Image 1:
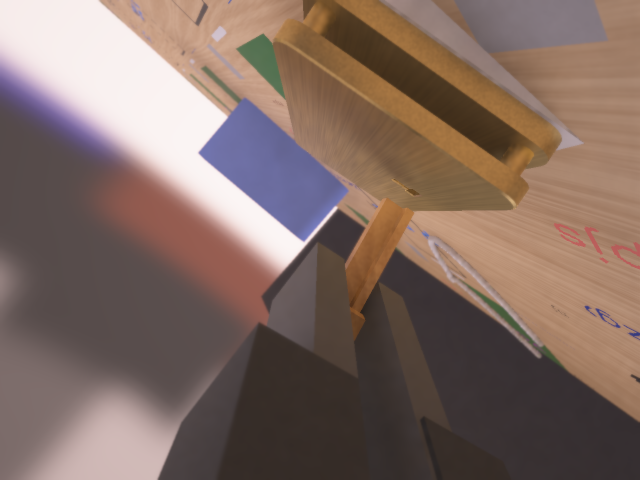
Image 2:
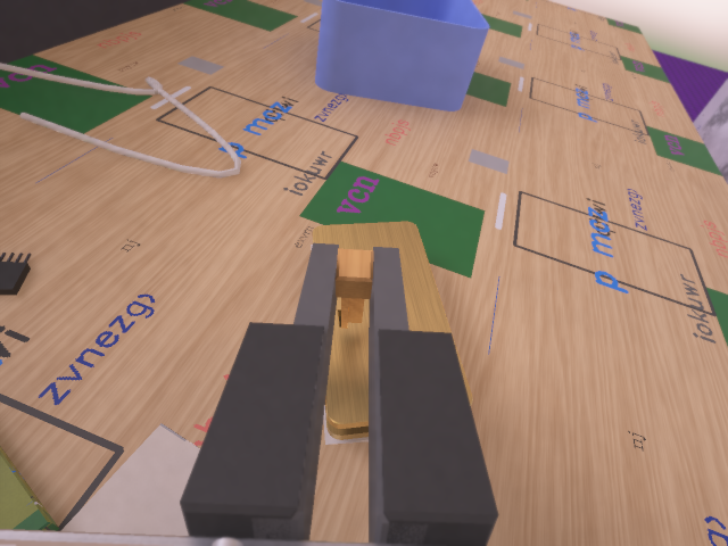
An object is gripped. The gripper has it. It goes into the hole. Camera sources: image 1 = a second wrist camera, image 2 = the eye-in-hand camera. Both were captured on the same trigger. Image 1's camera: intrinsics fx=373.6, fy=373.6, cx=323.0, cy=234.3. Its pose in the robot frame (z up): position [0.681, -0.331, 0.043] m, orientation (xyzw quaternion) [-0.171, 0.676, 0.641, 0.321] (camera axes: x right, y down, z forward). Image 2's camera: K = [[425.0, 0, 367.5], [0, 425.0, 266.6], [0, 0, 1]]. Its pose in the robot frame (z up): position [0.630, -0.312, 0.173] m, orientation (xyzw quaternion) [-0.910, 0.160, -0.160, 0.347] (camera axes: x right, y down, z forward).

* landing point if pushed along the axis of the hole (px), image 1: (409, 185)

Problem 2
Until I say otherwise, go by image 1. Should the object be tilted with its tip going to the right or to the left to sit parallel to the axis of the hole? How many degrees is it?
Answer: 4° right

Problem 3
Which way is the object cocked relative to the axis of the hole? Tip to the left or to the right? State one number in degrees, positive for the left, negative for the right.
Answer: 4

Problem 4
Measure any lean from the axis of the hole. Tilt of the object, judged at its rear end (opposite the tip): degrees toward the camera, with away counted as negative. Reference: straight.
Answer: 13°
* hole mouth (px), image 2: (349, 317)
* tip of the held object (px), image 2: (351, 319)
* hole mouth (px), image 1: (405, 187)

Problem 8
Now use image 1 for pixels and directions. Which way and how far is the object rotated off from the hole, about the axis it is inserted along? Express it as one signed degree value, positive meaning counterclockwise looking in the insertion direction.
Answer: -9°
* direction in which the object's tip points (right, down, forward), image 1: [0.50, -0.84, 0.20]
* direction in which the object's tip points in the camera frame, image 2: [-0.06, 0.49, 0.87]
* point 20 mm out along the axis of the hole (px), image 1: (370, 239)
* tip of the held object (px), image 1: (396, 206)
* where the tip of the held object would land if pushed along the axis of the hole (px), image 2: (351, 329)
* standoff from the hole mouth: 0.007 m
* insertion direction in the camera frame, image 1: [0.56, -0.83, -0.03]
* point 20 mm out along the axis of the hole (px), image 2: (350, 289)
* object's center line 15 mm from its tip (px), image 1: (372, 248)

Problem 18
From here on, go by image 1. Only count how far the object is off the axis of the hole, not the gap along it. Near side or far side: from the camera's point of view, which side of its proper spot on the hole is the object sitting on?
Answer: Near side

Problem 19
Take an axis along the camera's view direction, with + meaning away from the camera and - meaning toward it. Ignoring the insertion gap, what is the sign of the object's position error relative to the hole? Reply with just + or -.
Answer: -

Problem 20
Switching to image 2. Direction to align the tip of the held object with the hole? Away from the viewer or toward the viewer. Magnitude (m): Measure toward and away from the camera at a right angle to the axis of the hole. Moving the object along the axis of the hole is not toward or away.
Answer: 0.006 m away

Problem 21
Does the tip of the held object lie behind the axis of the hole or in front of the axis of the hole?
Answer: in front
